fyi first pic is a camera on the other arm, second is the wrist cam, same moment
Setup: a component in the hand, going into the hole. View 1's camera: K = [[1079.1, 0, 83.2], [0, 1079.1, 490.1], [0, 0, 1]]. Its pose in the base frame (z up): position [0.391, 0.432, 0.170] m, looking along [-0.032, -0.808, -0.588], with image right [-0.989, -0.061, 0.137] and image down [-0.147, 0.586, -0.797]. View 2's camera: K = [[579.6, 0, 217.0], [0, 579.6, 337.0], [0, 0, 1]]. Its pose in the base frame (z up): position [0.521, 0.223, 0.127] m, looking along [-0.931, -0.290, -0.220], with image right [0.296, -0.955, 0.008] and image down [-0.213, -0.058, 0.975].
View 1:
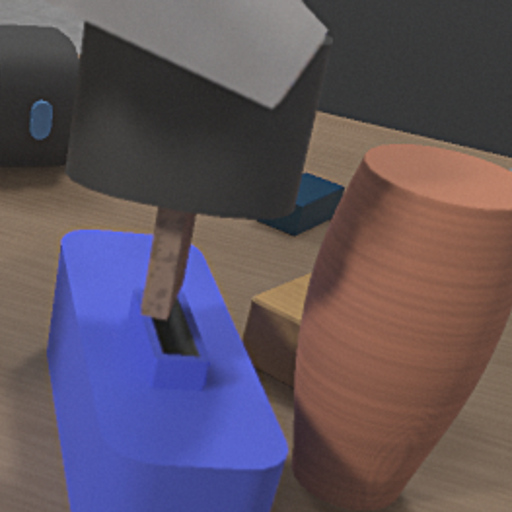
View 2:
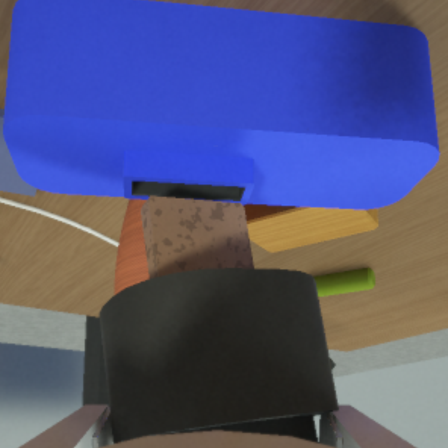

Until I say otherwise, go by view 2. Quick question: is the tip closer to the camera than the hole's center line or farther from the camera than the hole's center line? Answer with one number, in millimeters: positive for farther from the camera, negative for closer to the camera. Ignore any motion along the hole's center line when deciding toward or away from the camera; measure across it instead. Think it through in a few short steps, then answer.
View 2: tip at (193, 204), hole at (188, 191)
View 1: tip at (162, 300), hole at (170, 322)
Let g be the gap along the axis, d the offset away from view 2's camera, and s the offset to the right in view 2
s ≈ 1.5 mm
In view 2 it looks 3.7 mm out along the axis: 0.89 g + 0.45 d = 3.7
In view 1 it looks -3.0 mm across the axis (right is positive): 0.94 d - 0.34 s = -3.0
Solving: g = 5.5 mm, d = -2.6 mm
=> -2.6
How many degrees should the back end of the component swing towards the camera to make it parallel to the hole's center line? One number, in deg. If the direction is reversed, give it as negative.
1
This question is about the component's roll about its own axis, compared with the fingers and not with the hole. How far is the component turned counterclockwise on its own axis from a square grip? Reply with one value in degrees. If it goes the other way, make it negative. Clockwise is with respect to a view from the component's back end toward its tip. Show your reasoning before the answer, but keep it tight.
Across its tip, its midline runs from (146, 200) to (236, 207)
Square in the fingers, that would run from (143, 211) to (242, 197)
So it's rolled about 27° clockwise
=> -27
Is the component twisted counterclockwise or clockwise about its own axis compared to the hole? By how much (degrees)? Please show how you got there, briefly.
Across its tip, its midline runs from (146, 200) to (236, 207)
Matched to the hole, that would run from (143, 208) to (241, 200)
So it's rolled about 19° clockwise
=> Clockwise, 19°
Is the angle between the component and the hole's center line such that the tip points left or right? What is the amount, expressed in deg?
Left, 8°
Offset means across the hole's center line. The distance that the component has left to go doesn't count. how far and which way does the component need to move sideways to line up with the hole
1.5 mm left
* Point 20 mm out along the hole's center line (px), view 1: (185, 249)
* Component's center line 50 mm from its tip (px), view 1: (199, 92)
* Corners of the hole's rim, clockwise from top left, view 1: (144, 292), (175, 294), (198, 356), (164, 353)
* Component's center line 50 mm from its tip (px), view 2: (217, 372)
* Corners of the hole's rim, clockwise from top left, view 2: (133, 181), (244, 187), (239, 200), (133, 194)
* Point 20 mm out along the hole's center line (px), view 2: (187, 254)
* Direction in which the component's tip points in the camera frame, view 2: [-0.14, -0.97, 0.19]
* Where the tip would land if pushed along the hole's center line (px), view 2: (193, 187)
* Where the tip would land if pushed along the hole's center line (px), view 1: (158, 319)
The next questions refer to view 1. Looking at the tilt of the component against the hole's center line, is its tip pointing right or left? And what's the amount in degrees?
Right, 1°
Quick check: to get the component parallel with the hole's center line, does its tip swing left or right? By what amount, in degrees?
Left, 1°
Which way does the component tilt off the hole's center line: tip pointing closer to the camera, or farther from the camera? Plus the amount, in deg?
Closer, 8°
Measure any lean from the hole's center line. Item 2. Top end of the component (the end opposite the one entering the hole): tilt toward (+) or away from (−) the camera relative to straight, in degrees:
-8°
